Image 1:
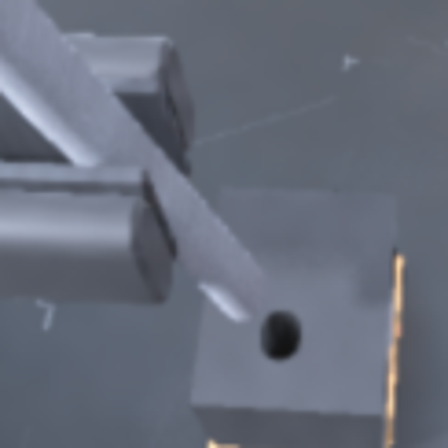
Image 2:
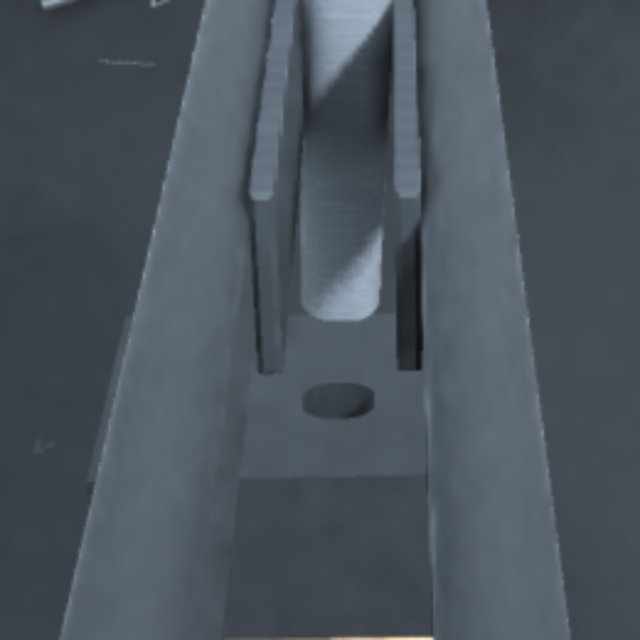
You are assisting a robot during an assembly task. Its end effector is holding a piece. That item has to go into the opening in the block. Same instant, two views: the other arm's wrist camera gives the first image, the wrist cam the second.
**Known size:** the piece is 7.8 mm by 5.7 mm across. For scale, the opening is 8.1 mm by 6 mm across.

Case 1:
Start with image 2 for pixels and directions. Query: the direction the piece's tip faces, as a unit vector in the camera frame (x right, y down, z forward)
[-0.06, 0.79, 0.62]
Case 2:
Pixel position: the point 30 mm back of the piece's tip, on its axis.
[347, 70]
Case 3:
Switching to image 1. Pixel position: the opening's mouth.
[280, 335]
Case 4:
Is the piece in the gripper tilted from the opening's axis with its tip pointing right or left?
right
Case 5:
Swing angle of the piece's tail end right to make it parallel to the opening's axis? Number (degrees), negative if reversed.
13
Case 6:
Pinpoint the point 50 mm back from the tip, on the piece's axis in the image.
[30, 61]
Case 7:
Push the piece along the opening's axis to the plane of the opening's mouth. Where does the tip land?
[260, 338]
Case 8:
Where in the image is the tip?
[246, 292]
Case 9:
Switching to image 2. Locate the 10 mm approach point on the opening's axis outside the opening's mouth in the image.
[335, 321]
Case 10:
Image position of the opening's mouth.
[338, 400]
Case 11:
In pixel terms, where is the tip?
[340, 298]
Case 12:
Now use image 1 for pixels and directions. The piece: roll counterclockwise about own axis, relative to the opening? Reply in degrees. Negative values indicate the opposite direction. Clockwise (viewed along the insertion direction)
0
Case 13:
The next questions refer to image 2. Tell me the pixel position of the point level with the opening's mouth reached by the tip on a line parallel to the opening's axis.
[343, 417]
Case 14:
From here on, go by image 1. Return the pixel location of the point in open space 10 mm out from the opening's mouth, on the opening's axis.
[272, 305]
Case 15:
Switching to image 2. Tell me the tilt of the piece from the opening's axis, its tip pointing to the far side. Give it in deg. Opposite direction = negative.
13
